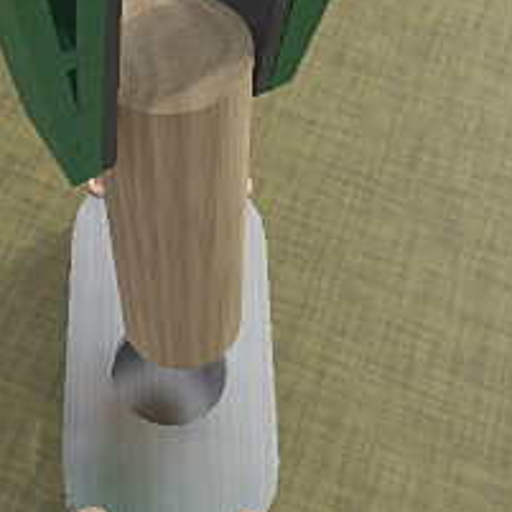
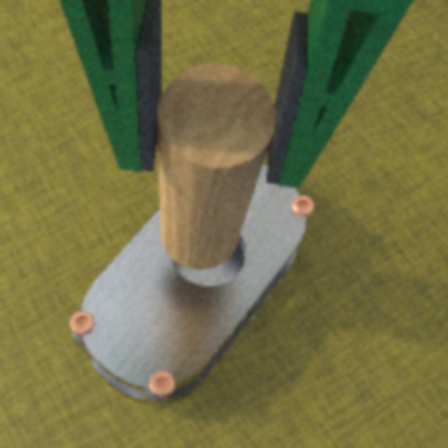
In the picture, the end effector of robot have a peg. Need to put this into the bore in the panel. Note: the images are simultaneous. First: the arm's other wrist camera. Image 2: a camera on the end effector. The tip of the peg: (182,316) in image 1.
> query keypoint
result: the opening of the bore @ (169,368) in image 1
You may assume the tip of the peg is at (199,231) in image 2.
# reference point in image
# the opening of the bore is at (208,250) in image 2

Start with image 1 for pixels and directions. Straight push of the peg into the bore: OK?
Not yet. Tilt the peg's rear end 7° right and 6° toward the camera, pivoting on its lower end. Move the peg 4.0 mm toward the camera. Then push it straight in.
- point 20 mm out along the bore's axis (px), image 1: (178,328)
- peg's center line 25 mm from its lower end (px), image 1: (177,234)
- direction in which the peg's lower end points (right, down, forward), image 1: [0.05, 0.59, 0.81]
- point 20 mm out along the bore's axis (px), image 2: (212,216)
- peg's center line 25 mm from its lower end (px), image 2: (204,196)
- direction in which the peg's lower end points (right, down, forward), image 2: [-0.06, 0.33, 0.94]
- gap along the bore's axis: 16.0 mm
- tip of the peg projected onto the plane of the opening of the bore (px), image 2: (197,258)
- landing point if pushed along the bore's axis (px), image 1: (175,348)

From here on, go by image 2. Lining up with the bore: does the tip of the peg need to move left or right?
right

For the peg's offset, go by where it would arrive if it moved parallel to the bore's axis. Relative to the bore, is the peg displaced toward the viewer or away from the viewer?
Toward the viewer
